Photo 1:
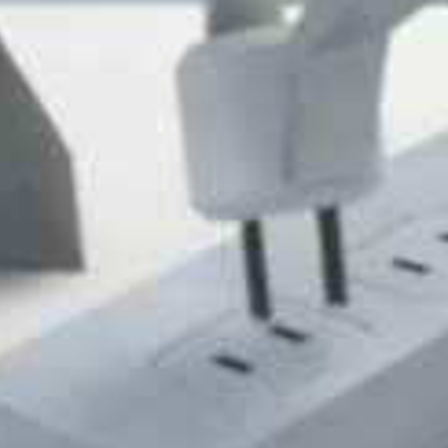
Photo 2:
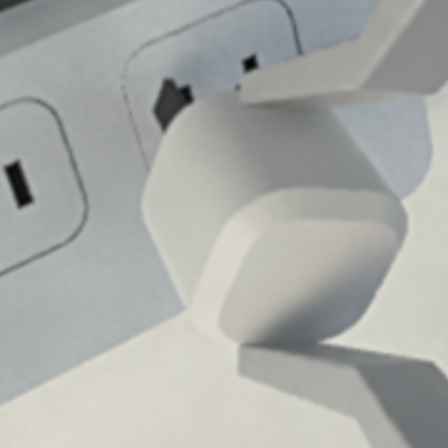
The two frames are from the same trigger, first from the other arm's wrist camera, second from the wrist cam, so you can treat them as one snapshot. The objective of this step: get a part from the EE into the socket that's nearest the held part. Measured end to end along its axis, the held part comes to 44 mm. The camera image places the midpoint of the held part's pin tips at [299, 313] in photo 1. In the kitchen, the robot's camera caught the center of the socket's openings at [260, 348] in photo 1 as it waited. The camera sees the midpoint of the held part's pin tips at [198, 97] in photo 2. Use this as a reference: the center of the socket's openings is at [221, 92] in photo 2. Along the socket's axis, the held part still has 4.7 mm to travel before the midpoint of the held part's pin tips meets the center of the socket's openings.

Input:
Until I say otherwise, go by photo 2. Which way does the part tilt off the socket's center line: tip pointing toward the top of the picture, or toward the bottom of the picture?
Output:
Up
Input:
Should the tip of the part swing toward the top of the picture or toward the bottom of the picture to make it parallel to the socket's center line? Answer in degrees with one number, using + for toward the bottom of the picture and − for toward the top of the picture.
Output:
21.0
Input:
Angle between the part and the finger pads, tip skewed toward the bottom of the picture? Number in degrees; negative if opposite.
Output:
-39.0
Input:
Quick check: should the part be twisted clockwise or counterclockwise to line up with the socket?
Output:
counterclockwise
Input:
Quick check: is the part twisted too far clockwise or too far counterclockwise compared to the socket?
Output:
clockwise
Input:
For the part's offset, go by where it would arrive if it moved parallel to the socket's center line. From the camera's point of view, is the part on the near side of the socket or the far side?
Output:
The near side.
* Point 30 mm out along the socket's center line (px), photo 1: [254, 171]
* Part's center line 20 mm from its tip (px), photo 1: [285, 186]
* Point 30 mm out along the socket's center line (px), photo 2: [321, 138]
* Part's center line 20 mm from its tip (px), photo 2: [243, 174]
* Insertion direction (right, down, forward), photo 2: [-0.43, -0.30, 0.85]
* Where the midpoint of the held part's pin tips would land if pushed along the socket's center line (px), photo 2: [184, 90]
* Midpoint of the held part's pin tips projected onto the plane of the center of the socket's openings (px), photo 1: [300, 339]
